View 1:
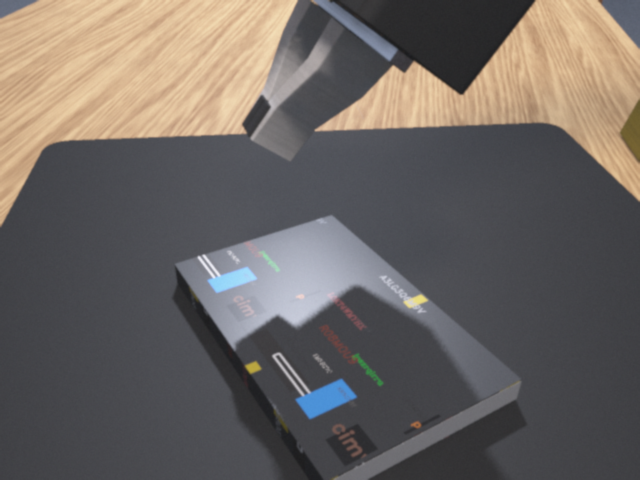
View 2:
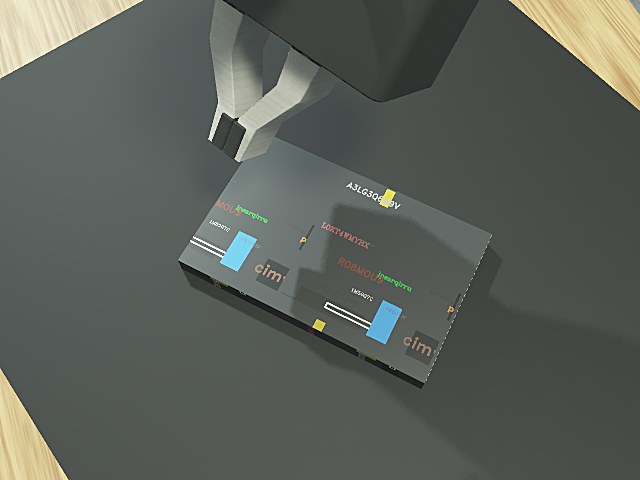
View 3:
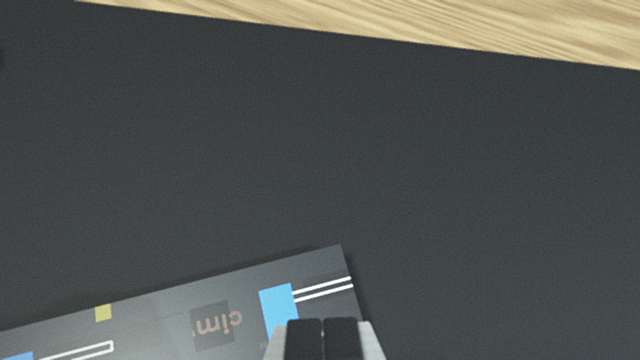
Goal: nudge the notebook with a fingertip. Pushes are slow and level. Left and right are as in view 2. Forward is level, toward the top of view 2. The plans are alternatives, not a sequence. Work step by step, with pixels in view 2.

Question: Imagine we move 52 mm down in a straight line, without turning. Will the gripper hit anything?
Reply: Path of the gripper's tip: (237, 145) to (246, 196)
Height above the table: 79 mm to 27 mm
Nothing is in the way.
Answer: No

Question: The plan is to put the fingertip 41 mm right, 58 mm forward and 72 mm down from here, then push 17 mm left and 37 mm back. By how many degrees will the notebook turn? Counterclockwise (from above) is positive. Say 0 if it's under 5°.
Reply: Center of mass: (336, 251)
Path: (319, 130) to (290, 181)
Looking along the push, its line passes 43 mm right of the center of mass.
Pushing on the right turns it counterclockwise.
Answer: 13

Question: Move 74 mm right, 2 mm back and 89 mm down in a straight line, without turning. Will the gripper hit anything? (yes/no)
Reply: Path of the gripper's tip: (237, 145) to (373, 228)
Height above the table: 79 mm to -10 mm
After 77 mm, a finger hits the notebook at (336, 193).
Answer: yes

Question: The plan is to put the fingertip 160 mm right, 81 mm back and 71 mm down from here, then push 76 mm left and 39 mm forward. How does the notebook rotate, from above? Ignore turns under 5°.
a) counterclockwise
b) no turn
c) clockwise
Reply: Center of mass: (336, 251)
Path: (540, 347) to (395, 279)
The line of the push goes through the center of mass.
That leaves almost no lever to turn it.
Answer: b

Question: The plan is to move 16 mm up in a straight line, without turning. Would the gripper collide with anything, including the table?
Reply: Path of the gripper's tip: (237, 145) to (234, 127)
Height above the table: 79 mm to 95 mm
Nothing is in the way.
Answer: No
